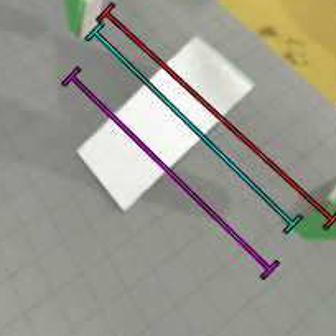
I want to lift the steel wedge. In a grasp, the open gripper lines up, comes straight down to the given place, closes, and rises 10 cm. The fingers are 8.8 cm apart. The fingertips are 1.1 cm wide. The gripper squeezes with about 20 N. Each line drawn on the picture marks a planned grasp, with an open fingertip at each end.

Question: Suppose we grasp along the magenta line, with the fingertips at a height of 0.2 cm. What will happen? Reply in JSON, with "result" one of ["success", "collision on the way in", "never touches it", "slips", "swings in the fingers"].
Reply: {"result": "success"}
